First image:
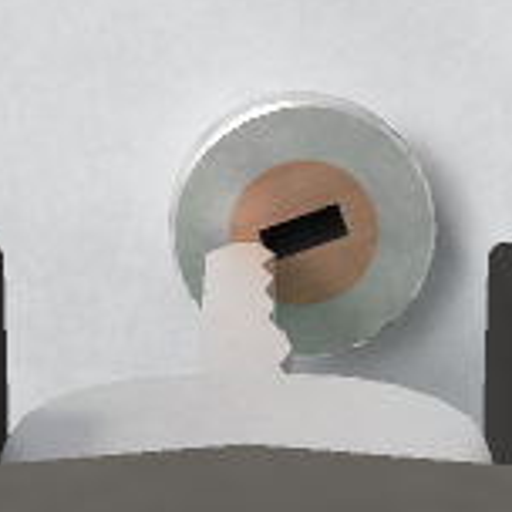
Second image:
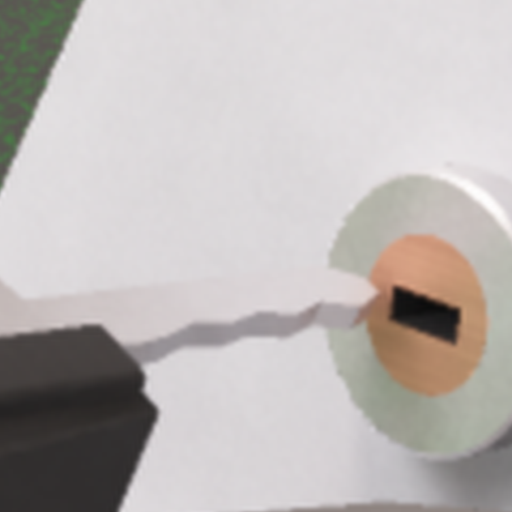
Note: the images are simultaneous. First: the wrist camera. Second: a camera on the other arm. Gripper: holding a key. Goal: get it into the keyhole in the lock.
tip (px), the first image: [245, 256]
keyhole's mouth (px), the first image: [303, 232]
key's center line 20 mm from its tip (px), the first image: [245, 337]
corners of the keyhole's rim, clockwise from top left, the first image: [257, 230], [337, 202], [349, 235], [269, 263]
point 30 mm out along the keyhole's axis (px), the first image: [342, 349]
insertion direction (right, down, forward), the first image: [-0.05, -0.20, 0.98]
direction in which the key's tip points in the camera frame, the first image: [0.00, -0.22, 0.98]
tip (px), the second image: [366, 297]
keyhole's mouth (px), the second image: [425, 314]
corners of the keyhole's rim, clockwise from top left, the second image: [394, 283], [462, 308], [457, 346], [389, 320]
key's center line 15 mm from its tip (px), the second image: [218, 316]
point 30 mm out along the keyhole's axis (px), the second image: [132, 365]
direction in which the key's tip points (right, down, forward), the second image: [0.71, -0.02, 0.71]
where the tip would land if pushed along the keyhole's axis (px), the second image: [376, 295]
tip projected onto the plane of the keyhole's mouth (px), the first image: [245, 252]
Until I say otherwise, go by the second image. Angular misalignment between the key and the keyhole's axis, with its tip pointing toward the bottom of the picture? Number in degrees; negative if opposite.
1.2
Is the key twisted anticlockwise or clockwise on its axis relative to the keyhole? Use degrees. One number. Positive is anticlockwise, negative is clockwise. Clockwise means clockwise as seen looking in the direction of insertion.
-19.4
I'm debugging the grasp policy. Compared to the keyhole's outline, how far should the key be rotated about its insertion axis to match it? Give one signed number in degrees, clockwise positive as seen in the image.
-19.4°
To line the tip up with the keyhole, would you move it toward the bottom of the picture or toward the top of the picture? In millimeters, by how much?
2.0 mm down
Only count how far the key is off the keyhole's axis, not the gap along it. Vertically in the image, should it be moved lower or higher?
Lower
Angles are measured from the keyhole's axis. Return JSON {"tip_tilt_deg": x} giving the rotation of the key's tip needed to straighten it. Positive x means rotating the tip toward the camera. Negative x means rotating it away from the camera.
{"tip_tilt_deg": -2.8}
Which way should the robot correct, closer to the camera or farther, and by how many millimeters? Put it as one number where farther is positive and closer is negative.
-4.6 mm
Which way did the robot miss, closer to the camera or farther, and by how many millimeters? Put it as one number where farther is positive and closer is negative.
+4.6 mm
